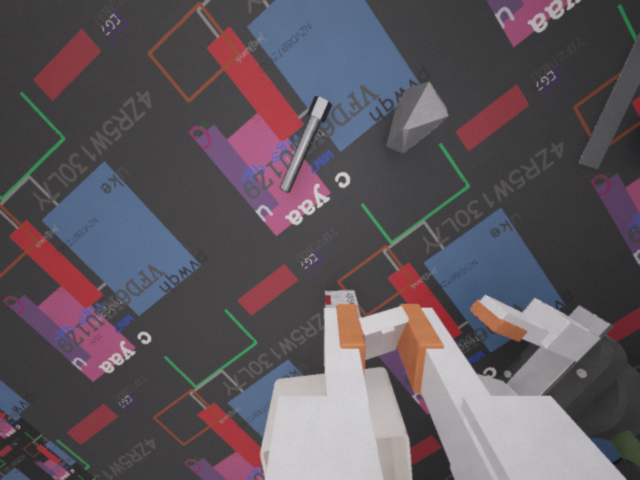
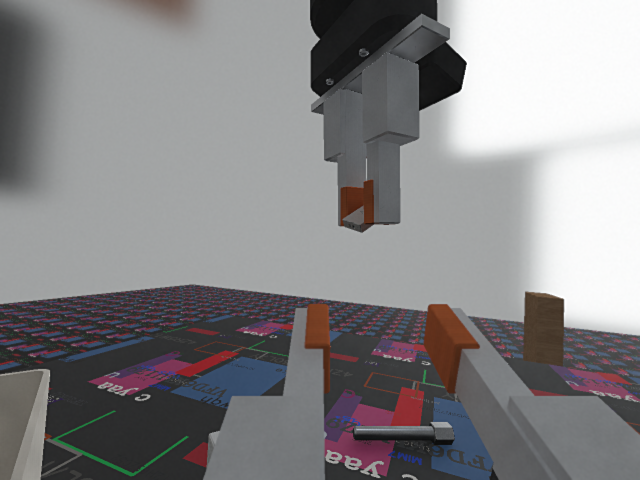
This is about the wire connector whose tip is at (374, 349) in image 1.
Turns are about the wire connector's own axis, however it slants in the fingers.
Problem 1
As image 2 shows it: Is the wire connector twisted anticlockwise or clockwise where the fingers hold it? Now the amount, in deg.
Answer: 17.9° clockwise

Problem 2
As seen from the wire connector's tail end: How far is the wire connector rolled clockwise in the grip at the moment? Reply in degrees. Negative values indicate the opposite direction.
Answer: -17.9

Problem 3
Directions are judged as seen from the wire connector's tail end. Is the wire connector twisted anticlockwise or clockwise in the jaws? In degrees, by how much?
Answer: 17.9° anticlockwise

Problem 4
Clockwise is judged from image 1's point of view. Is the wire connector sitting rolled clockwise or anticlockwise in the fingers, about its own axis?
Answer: Anticlockwise
